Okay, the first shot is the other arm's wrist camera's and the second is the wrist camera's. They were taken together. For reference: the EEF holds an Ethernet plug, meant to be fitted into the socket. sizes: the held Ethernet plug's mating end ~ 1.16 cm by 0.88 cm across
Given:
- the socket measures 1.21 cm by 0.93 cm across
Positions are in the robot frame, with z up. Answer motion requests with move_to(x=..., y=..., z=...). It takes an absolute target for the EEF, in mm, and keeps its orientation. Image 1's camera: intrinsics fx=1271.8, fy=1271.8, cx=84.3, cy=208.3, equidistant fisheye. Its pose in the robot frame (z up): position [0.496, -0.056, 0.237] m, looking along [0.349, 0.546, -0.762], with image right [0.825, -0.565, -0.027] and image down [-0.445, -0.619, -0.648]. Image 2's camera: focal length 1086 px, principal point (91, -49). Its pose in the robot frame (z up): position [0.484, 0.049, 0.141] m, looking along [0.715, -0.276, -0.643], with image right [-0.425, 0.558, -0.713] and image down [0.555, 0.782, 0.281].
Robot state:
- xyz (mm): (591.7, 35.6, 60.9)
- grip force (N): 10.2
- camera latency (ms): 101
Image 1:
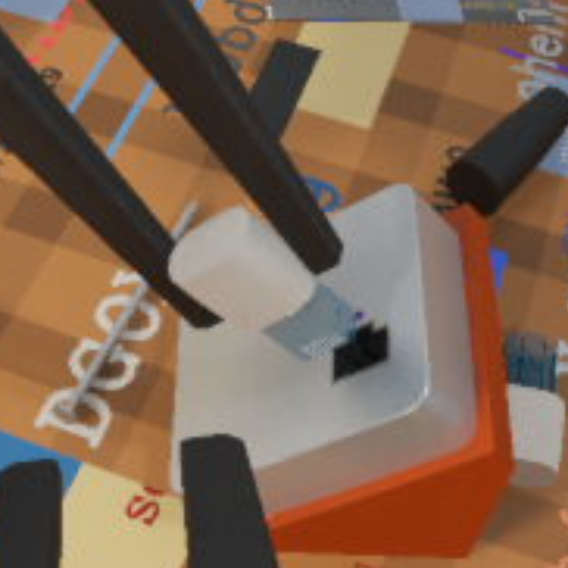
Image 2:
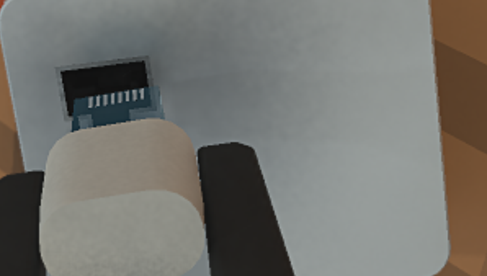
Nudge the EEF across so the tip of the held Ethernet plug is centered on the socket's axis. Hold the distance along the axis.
move_to(x=592.1, y=33.6, z=62.3)
